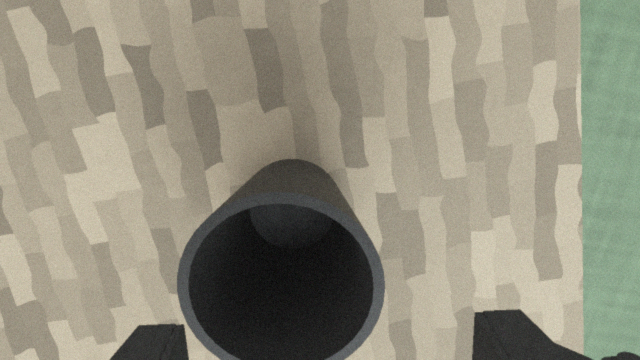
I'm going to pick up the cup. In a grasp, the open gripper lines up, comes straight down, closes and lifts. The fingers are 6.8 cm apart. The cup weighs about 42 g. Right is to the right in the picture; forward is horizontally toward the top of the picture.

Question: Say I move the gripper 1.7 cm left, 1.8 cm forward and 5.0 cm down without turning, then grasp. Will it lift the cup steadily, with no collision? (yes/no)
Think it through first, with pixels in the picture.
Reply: Open fingertips: (170, 211) and (379, 202)
Their height above the table: 5.7 cm
Way in: clear.
The fingers overlap it by 1.7 cm from their tips.
Width at the pads: 5.6 cm
Once gripped, the pads press on it about 20° from head-on.
Weight: about 42 g
Center of mass: (288, 238), 2.2 cm horizontally from the middle of where it's gripped
The pads can hold that.
Answer: yes
